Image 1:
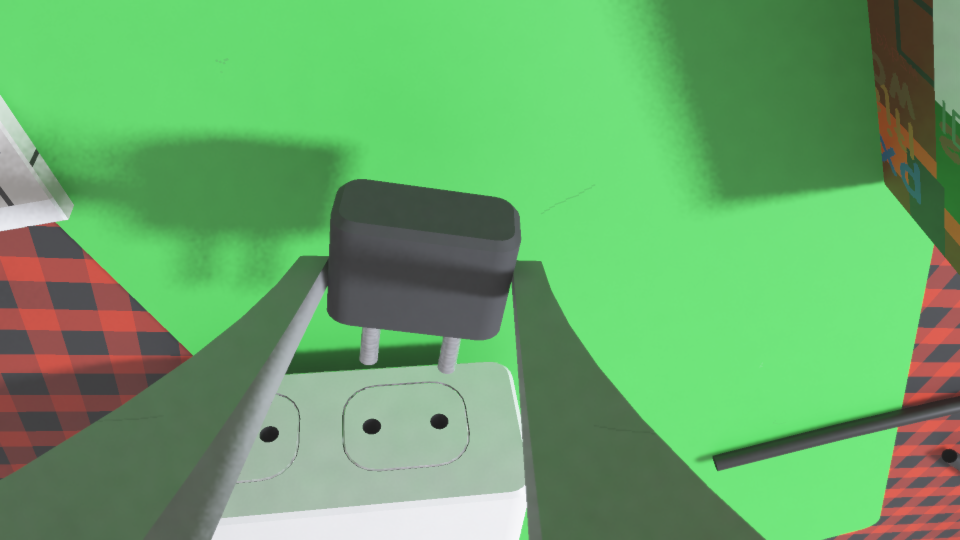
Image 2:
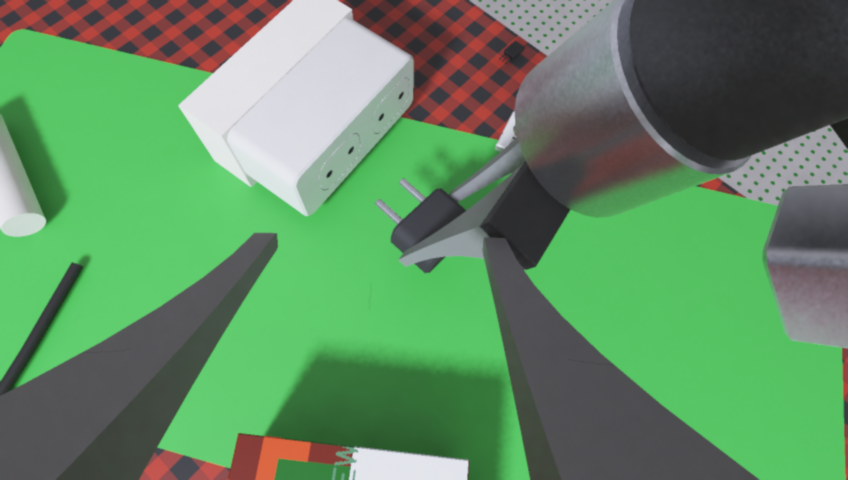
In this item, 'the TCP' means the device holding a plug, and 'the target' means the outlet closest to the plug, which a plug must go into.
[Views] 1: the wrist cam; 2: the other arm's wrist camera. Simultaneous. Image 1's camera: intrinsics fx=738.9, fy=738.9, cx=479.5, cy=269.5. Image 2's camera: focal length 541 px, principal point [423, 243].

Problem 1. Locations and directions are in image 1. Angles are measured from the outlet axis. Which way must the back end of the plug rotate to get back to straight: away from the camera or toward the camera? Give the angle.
Toward the camera, 6°
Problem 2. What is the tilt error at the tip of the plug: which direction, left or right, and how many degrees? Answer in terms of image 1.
Left, 6°
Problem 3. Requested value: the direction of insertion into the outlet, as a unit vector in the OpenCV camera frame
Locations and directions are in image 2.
[-0.81, -0.56, 0.20]
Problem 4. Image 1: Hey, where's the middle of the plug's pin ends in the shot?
[407, 364]
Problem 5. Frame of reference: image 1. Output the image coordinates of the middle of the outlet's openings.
[405, 423]
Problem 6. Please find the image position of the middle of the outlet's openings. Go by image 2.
[340, 162]
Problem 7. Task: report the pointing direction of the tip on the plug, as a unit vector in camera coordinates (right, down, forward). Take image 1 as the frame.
[-0.16, 0.77, 0.62]
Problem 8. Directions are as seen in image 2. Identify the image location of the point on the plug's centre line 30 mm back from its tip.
[430, 227]
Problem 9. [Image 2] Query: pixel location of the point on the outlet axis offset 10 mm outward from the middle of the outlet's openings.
[354, 171]
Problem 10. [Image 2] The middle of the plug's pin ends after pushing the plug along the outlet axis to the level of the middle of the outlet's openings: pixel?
[339, 156]
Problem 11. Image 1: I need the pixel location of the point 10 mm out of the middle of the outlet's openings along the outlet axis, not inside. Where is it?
[405, 403]
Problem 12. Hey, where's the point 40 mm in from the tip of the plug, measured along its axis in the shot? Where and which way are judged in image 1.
[425, 232]
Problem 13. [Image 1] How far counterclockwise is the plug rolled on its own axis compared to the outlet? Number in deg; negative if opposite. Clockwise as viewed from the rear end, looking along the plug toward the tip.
-9
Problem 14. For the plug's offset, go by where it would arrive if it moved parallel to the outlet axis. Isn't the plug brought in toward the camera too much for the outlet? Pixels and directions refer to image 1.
Yes
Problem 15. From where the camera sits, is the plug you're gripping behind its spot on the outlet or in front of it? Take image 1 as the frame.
In front
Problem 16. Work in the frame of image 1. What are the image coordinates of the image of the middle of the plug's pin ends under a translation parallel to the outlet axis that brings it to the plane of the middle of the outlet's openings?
[407, 442]
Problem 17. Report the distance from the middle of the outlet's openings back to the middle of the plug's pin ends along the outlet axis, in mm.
34.9 mm
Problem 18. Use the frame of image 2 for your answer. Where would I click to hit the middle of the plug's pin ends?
[389, 190]
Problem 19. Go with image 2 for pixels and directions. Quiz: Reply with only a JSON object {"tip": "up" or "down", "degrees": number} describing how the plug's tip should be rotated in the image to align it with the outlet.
{"tip": "down", "degrees": 8}
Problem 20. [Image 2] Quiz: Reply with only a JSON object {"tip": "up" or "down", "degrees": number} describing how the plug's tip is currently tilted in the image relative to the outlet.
{"tip": "up", "degrees": 8}
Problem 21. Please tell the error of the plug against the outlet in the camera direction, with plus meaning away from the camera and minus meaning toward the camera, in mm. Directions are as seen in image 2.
-5.6 mm
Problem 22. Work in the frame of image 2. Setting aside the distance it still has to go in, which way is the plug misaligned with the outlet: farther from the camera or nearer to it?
Nearer
